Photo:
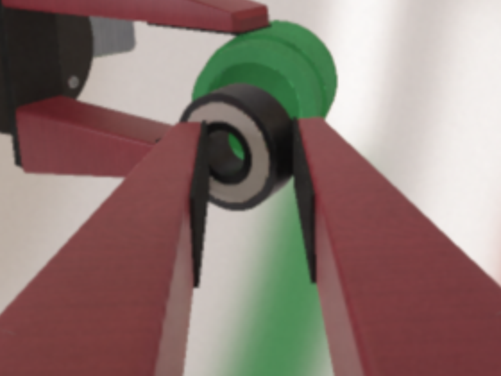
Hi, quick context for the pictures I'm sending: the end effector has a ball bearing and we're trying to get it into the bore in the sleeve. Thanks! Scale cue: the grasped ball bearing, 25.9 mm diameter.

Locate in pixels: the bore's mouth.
(251, 109)

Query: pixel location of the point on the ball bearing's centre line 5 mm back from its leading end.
(234, 147)

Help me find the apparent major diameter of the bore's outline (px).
96

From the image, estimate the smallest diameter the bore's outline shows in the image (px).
88

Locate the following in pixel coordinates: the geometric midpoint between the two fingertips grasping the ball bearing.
(250, 153)

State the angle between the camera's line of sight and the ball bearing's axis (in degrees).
38

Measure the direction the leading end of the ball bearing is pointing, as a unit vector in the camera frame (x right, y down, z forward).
[0.52, -0.20, 0.83]

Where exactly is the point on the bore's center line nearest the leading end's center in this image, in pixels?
(214, 153)

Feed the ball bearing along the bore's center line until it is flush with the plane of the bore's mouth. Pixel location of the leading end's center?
(279, 98)

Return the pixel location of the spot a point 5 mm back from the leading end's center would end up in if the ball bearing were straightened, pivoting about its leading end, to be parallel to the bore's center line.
(241, 148)

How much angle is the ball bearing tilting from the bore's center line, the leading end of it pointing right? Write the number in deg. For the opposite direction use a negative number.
17

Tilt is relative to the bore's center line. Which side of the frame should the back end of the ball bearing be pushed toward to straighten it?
Right

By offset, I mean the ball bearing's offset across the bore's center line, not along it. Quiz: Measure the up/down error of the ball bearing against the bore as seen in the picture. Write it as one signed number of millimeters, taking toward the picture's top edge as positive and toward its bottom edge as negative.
+4 mm

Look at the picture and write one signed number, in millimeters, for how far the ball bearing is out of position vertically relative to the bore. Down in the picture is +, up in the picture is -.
-4 mm

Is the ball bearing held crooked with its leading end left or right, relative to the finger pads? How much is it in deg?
33 deg right
